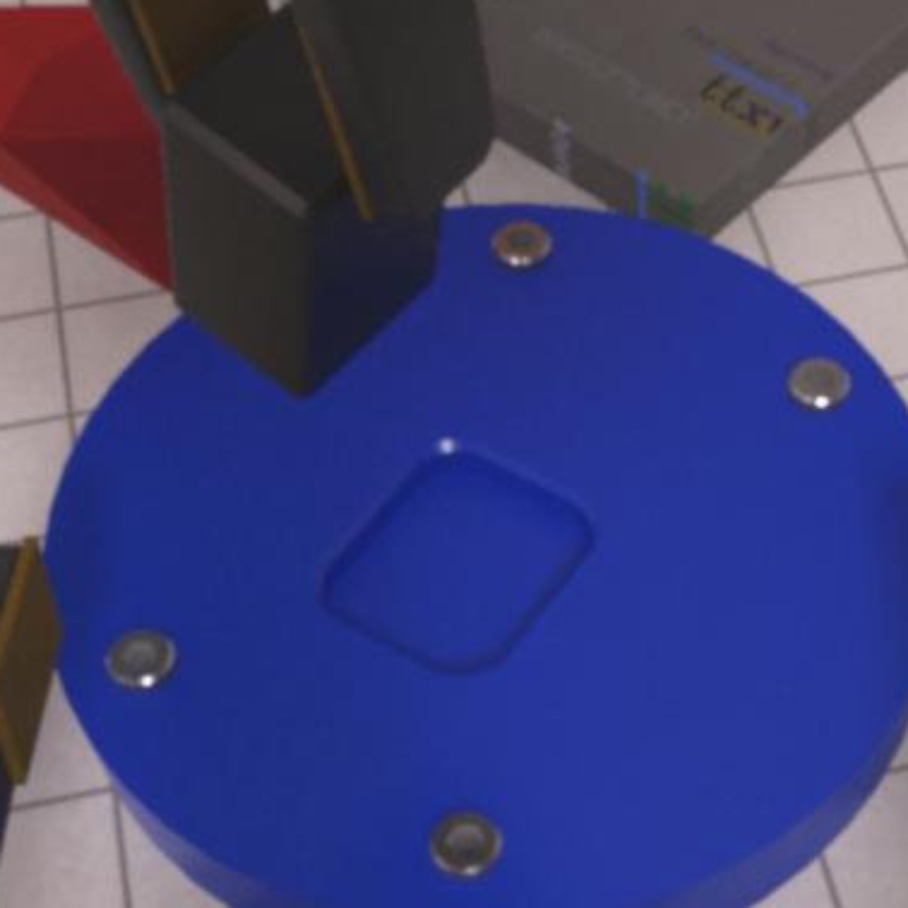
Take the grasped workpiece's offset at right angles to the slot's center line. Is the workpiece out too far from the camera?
No
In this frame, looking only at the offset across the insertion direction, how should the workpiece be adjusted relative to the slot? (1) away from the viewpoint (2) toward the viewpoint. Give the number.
1
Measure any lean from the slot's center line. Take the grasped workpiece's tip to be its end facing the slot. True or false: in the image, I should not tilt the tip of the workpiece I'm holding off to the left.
True
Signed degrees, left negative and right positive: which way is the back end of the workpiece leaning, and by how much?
+9.7°
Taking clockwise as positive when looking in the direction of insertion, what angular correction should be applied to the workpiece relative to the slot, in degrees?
-3.1°
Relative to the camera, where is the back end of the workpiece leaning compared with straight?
Toward the camera
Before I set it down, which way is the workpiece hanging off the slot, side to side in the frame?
Left
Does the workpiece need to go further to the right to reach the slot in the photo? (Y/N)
Y
